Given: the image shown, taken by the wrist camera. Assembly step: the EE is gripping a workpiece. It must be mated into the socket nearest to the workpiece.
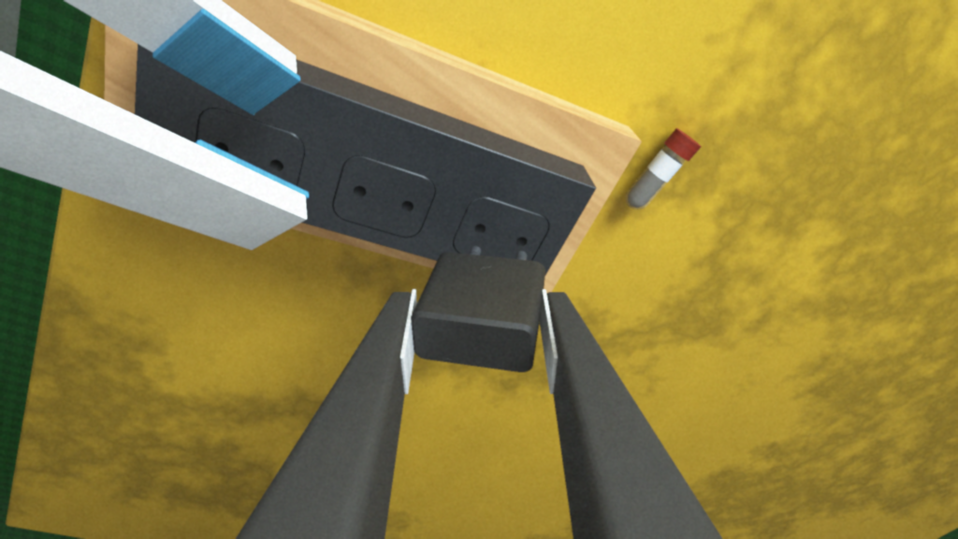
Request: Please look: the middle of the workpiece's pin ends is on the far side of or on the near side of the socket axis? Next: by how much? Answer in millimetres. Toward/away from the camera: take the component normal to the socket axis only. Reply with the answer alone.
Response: 4 mm to the far side
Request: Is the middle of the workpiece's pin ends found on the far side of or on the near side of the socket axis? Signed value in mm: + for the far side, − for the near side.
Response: 4
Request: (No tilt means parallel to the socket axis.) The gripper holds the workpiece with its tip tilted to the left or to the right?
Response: The tip is tilted to the right.
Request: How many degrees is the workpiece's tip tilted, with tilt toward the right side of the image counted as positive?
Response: 15.0°
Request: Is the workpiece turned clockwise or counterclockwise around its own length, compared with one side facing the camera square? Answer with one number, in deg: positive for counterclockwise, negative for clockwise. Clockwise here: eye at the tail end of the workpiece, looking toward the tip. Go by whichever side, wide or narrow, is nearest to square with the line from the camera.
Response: 12.6
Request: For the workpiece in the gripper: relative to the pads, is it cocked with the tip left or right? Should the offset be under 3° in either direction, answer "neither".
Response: right
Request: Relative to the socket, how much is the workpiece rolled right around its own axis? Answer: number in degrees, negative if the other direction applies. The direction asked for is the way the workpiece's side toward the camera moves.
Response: -22.3
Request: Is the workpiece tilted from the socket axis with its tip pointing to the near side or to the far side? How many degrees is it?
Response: 4.7° to the far side
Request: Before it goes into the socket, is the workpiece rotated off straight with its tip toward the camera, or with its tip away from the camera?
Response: It's rotated with its tip away from the camera.
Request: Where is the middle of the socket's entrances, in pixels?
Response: (501, 235)
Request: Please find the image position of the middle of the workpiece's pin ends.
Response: (498, 252)
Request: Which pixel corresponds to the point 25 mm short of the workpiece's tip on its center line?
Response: (488, 287)
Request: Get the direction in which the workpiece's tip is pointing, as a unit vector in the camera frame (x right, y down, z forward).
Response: [0.19, -0.55, 0.81]
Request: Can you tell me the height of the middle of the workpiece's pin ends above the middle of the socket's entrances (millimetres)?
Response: 6
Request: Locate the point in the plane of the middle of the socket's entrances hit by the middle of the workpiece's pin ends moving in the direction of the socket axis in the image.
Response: (497, 244)
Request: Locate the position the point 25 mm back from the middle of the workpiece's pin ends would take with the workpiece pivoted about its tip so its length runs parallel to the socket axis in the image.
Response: (506, 289)
